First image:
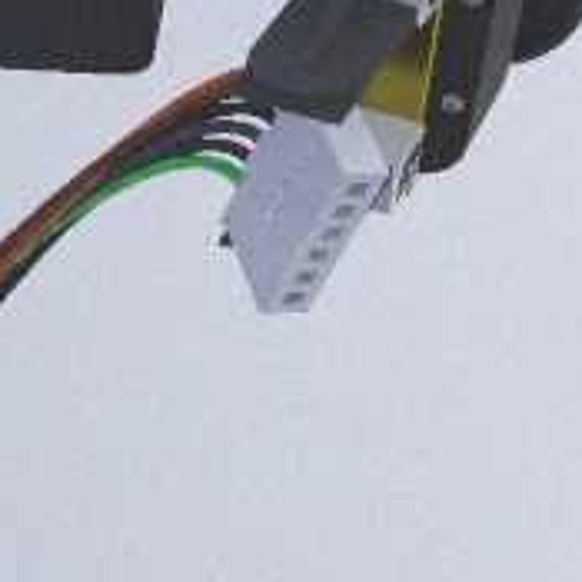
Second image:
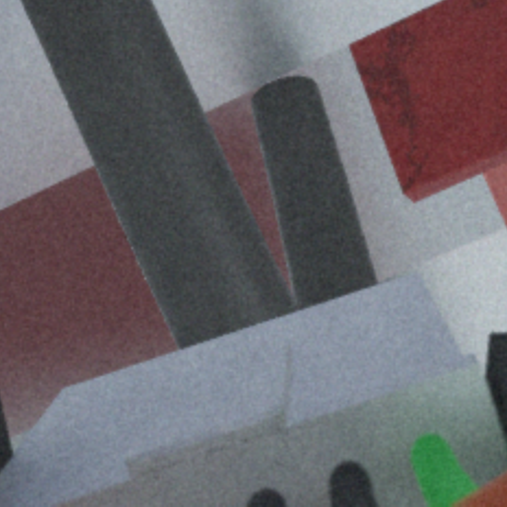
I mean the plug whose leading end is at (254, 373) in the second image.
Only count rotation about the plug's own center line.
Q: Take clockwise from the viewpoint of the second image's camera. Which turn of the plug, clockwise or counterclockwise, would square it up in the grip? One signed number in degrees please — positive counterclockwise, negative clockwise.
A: -17

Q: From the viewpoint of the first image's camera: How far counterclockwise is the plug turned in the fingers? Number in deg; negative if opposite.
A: -17

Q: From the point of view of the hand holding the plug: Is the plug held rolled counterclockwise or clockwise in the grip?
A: Counterclockwise

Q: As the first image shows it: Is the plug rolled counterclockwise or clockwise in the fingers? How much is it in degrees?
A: Clockwise, 17 degrees

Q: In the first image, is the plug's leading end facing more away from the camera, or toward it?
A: Toward
